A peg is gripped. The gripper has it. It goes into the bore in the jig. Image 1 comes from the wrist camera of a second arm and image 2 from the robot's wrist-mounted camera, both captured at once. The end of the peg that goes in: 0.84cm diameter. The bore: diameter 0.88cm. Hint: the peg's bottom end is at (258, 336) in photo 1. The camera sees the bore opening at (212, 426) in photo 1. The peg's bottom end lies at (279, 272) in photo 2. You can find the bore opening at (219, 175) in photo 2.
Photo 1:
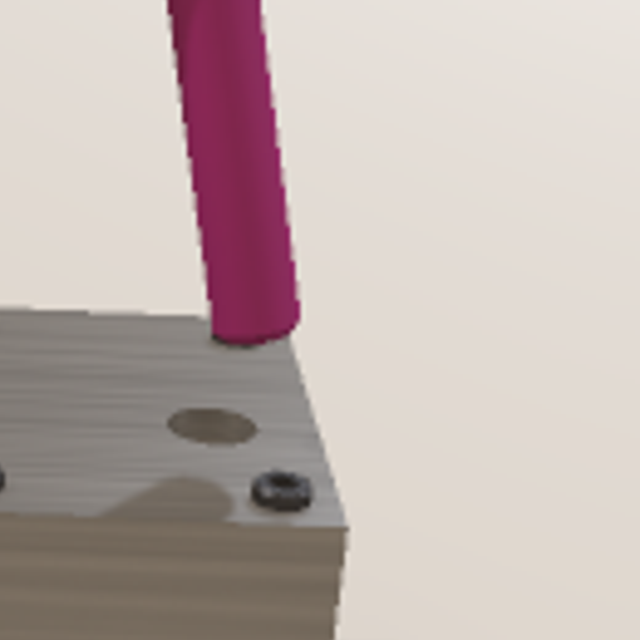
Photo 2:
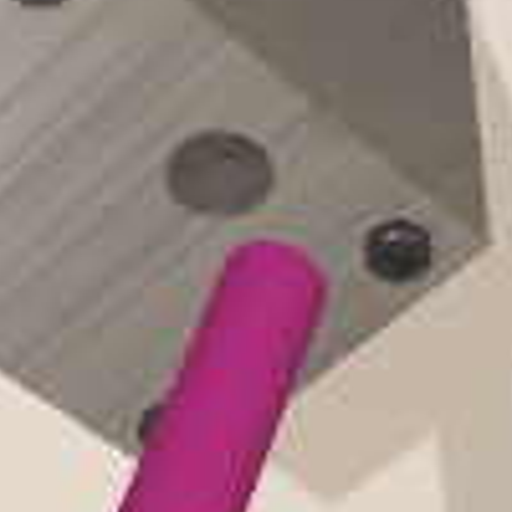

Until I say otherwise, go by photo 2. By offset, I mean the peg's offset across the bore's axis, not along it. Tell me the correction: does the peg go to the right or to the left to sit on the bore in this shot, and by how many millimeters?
To the left, 4.9 millimeters
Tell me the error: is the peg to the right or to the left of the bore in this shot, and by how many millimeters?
To the right, 4.9 millimeters
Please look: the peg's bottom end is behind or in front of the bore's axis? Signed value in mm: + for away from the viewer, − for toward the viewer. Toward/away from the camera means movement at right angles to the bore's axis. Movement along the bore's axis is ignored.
0.6
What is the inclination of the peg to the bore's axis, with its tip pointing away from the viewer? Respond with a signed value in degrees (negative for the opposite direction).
-3
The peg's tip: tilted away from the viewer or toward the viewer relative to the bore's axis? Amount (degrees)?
Toward, 3°
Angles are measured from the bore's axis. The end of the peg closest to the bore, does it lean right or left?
It leans right.
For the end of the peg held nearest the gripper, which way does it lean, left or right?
left
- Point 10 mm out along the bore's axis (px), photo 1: (222, 331)
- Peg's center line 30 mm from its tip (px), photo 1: (216, 21)
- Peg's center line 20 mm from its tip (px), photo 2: (206, 453)
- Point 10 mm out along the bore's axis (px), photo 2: (216, 254)
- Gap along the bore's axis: 11.3 mm
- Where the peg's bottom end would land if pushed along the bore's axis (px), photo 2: (280, 183)
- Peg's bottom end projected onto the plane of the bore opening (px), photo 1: (245, 445)
